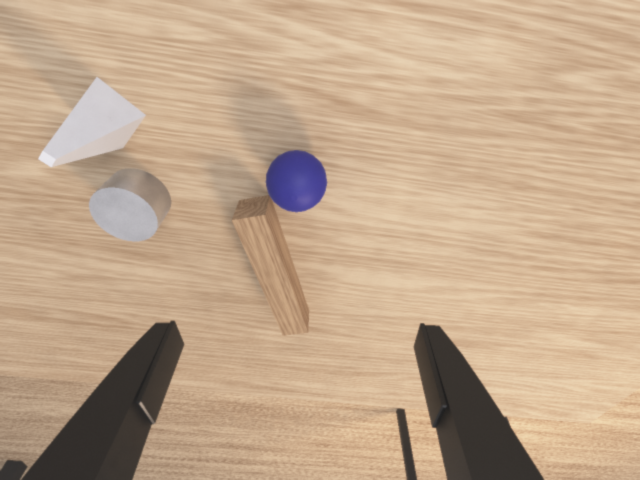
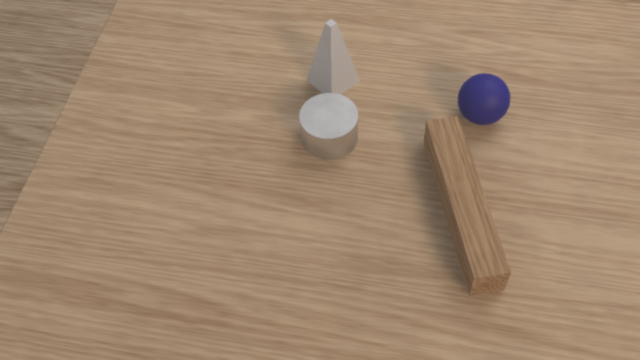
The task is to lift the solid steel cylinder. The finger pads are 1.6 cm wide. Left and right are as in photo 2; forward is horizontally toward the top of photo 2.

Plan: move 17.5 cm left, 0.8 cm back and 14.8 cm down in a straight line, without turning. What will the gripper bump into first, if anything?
Nothing
